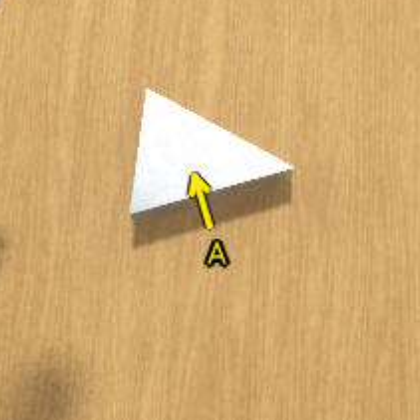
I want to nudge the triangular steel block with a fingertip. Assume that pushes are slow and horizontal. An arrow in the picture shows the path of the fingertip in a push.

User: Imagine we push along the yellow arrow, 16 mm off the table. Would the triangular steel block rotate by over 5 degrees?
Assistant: No.

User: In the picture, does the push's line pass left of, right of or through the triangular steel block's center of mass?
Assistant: Through it

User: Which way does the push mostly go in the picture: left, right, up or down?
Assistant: up

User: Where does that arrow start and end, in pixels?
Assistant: From (209, 226) to (194, 176)
